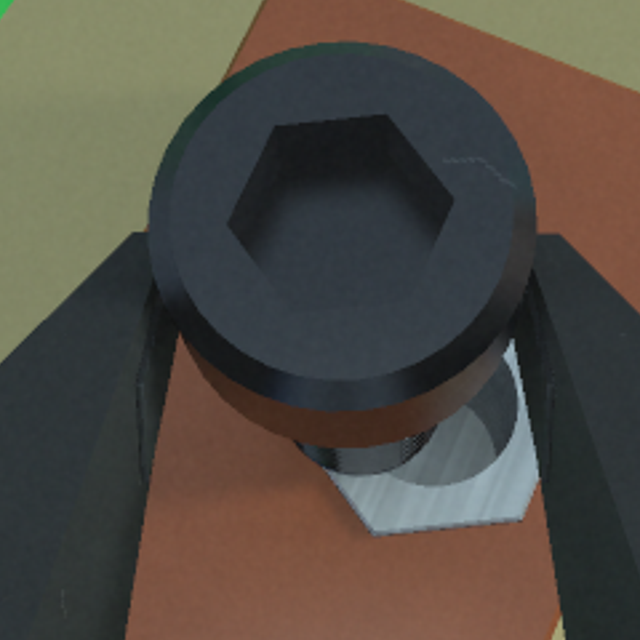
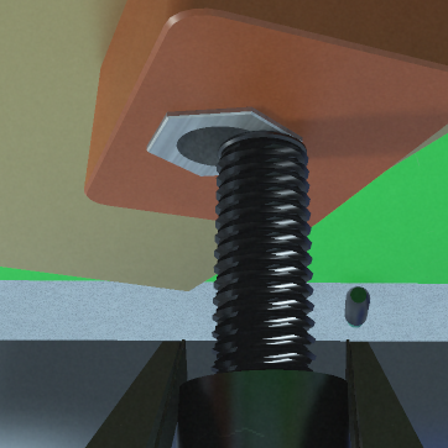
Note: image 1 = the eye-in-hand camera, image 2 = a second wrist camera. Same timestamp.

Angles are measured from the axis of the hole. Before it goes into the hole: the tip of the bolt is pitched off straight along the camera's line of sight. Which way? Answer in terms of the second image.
Away from the lens
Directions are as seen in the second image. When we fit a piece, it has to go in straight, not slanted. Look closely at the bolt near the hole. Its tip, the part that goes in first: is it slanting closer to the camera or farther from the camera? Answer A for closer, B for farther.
B
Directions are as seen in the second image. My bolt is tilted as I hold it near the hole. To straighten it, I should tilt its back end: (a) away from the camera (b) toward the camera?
a
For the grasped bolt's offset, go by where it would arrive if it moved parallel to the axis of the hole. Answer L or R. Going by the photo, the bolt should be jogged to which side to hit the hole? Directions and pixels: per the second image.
L
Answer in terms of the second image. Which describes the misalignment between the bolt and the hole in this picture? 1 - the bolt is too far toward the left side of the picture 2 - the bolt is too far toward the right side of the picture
2
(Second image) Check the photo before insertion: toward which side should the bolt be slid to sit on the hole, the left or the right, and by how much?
The left, 8 mm
